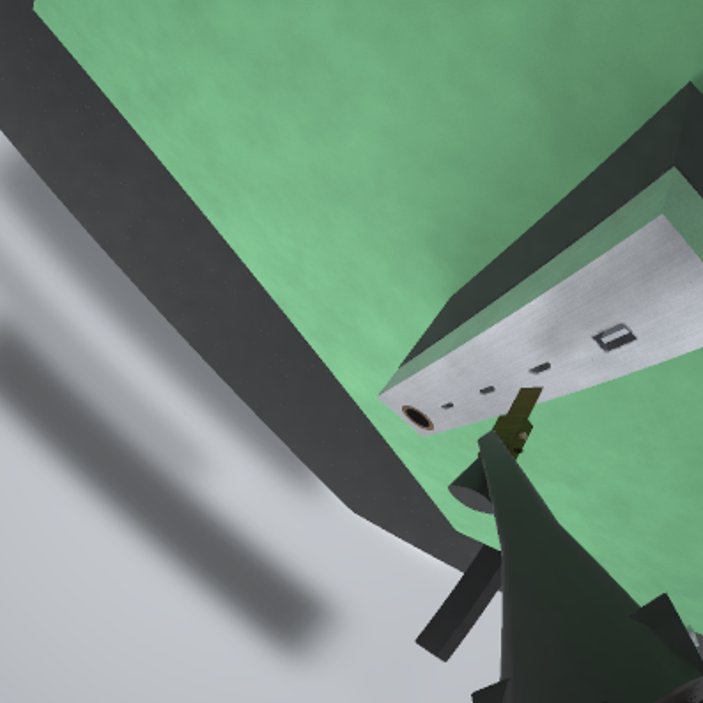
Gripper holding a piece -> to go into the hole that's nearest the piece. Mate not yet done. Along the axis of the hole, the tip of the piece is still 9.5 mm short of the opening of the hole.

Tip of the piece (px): (532, 388)
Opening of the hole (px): (540, 369)
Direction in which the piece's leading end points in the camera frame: [0.60, -0.73, 0.33]
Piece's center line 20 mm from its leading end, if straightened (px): (505, 435)
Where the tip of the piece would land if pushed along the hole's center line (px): (544, 368)

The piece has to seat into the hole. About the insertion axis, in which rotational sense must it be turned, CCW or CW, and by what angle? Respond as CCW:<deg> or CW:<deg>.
CCW:17

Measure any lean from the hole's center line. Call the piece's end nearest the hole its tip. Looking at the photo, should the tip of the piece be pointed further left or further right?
It should be pointed further right.

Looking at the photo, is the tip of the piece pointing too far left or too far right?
It's pointing too far left.
